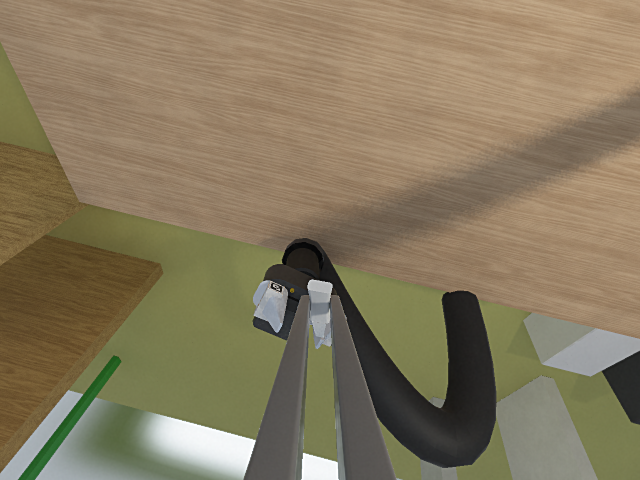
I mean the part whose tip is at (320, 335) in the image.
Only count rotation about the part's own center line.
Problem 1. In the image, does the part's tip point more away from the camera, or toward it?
away
